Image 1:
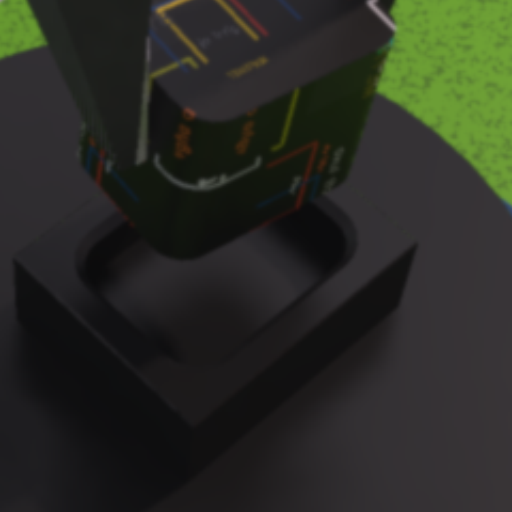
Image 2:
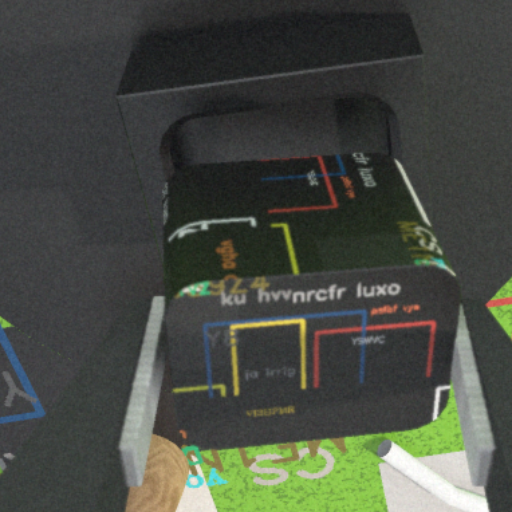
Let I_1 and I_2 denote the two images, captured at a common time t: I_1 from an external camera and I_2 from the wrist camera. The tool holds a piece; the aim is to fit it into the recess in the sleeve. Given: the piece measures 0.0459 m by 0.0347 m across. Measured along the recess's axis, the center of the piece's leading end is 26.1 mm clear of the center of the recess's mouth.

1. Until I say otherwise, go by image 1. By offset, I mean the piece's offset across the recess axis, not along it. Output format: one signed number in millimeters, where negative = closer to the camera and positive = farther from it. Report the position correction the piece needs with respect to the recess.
-2.5
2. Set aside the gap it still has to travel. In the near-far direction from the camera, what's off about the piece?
It's too far from the camera.
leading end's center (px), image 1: (214, 160)
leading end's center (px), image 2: (286, 238)
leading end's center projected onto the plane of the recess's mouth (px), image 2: (285, 173)
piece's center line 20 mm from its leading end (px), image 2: (300, 298)
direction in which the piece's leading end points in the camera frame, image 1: [-0.11, 0.57, 0.82]
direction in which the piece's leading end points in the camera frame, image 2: [-0.14, -0.58, 0.80]
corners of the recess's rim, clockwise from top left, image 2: (161, 126), (388, 96), (399, 243), (196, 268)
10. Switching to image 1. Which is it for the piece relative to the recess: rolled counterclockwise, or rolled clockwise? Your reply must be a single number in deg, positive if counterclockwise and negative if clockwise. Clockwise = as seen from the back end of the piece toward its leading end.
-7
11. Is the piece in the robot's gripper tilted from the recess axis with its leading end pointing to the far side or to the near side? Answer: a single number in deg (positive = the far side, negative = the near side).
-5
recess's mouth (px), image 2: (286, 187)
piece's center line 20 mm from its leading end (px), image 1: (231, 87)
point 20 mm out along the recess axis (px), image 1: (224, 190)
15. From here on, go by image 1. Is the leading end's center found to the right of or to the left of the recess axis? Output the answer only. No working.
left
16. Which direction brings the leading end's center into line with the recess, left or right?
right
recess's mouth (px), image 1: (216, 248)
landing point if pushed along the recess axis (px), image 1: (205, 236)
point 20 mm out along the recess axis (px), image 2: (287, 236)
